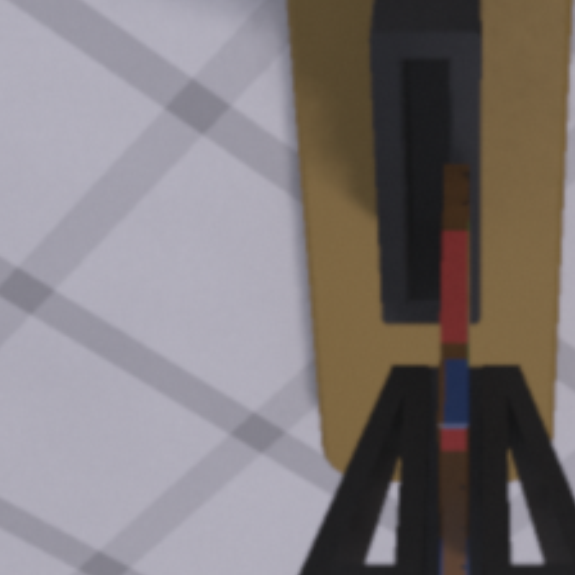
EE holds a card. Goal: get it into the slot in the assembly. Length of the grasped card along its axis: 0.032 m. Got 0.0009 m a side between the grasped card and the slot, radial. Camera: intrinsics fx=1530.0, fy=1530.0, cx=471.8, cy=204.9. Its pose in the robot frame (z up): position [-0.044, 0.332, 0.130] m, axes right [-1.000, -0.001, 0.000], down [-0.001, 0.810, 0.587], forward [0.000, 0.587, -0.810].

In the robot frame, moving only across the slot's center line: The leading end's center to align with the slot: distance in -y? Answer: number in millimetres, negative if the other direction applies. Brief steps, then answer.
Move right ≈ -2.8 mm, along [-1.00, 0.03, 0.00]
Move away from the camera ≈ -8.4 mm, along [0.03, 1.00, 0.00]
y: -2.8 × 0.03 + -8.4 × 1.0 = -8.5 mm
So: 8.5

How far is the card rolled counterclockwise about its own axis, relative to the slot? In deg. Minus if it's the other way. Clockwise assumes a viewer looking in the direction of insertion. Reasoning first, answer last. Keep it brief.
Across its leading end, its midline runs from [446, 272] to [469, 272]
Matched to the slot, that would run from [446, 272] to [469, 272]
So it's rolled about 0°
So: 0

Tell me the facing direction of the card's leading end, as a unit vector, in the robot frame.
[0.00, 0.00, -1.00]

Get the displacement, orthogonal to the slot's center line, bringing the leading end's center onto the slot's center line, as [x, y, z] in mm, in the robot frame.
[2.5, -8.5, 0.0]

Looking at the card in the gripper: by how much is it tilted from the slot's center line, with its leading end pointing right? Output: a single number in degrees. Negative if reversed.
0

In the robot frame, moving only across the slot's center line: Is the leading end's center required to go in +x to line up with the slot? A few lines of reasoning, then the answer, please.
Move right ≈ -2.8 mm, along [-1.00, 0.03, 0.00]
Move away from the camera ≈ -8.4 mm, along [0.03, 1.00, 0.00]
x: -2.8 × -1.0 + -8.4 × 0.03 = 2.5 mm
So: yes

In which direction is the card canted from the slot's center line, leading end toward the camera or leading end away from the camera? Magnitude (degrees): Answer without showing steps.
0°

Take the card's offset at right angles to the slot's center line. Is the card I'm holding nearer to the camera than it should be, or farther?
It's farther than it should be.

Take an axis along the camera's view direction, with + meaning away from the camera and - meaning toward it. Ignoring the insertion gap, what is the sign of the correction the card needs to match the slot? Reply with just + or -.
-

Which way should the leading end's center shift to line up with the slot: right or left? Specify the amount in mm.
left, 2.8 mm

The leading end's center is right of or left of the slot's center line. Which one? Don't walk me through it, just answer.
right
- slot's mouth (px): [428, 188]
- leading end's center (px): [457, 272]
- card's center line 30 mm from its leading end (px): [454, 524]
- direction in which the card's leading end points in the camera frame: [0.00, -0.59, 0.81]
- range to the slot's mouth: 13.4 cm
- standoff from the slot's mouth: 1.1 mm
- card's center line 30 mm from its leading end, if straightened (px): [454, 524]
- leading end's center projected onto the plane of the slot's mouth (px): [457, 265]
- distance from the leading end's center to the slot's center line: 8.9 mm
